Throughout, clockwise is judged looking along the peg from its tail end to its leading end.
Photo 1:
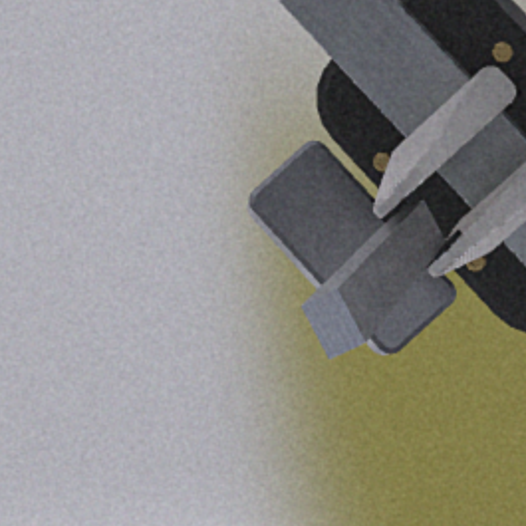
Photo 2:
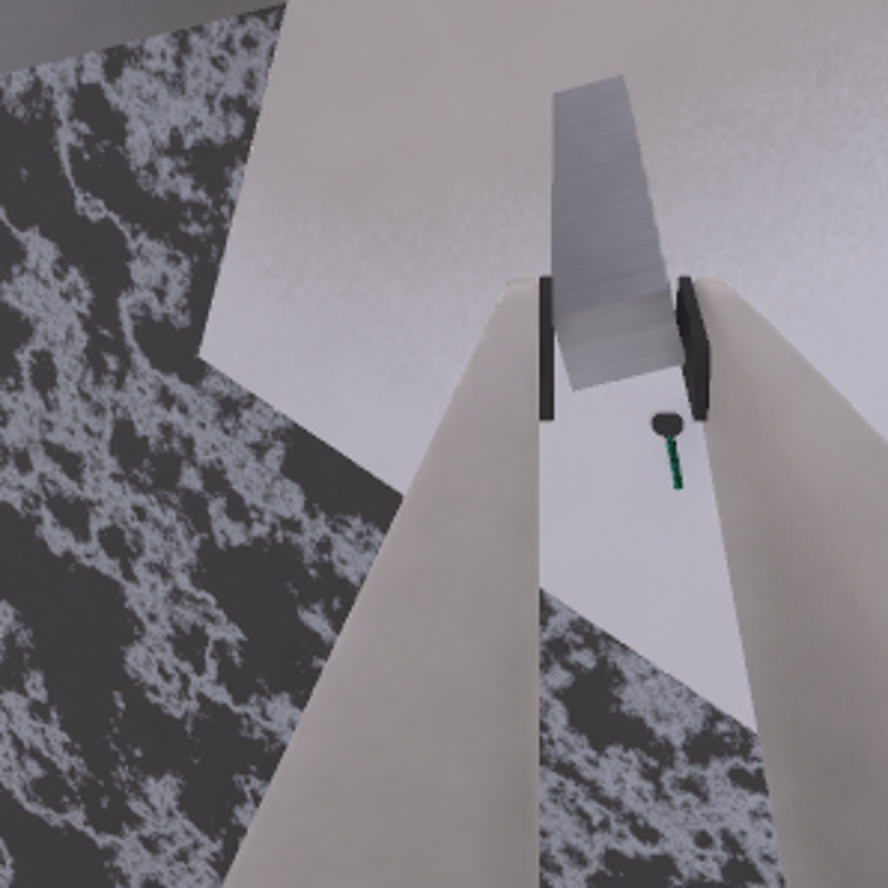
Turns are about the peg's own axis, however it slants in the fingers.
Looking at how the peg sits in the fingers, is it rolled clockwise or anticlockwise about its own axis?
Anticlockwise
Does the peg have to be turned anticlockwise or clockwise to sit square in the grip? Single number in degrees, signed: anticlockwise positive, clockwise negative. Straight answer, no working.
-15
